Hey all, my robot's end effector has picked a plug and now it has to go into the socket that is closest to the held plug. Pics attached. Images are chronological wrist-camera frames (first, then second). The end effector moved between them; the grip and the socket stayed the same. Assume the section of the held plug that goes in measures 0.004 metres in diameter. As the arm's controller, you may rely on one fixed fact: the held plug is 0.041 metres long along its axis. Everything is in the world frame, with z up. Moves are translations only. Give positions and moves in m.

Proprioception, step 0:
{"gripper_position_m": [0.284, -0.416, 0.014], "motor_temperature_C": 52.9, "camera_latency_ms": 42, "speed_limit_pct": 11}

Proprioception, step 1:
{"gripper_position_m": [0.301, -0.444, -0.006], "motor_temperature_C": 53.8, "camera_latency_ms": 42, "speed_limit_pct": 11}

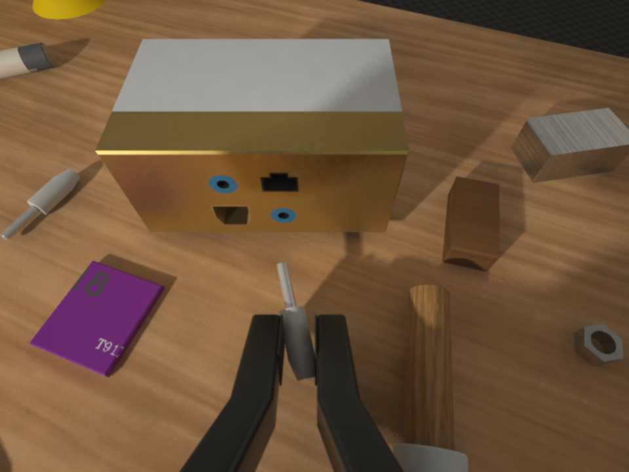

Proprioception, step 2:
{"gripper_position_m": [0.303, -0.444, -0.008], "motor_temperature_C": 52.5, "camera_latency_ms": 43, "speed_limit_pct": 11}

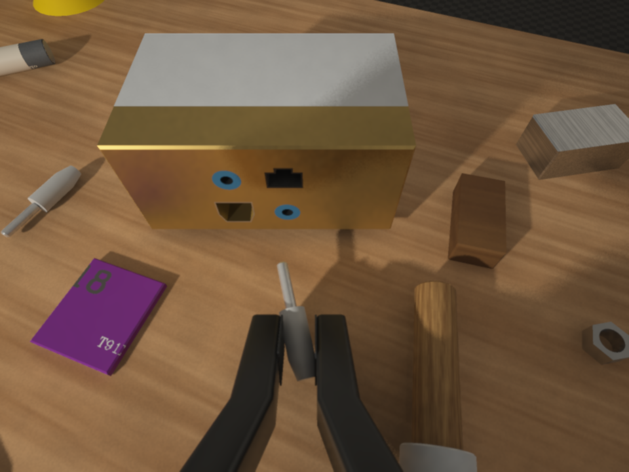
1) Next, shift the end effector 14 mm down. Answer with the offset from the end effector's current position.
[0.000, 0.000, -0.014]
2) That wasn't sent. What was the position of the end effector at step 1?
[0.301, -0.444, -0.006]
